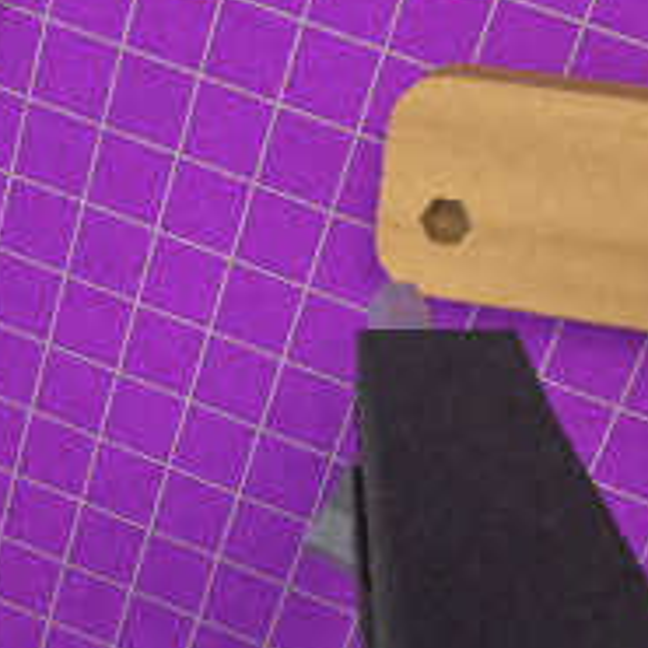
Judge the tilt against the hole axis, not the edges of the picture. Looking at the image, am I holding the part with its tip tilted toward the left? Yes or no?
Yes
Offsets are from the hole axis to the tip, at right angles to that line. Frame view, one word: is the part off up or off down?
down
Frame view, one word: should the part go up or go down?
up
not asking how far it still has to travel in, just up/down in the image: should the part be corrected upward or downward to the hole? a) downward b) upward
b
